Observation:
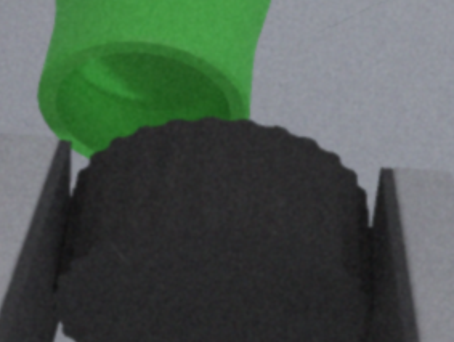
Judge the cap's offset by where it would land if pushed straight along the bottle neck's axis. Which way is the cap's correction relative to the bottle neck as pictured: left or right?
Left

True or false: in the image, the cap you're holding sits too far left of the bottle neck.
False
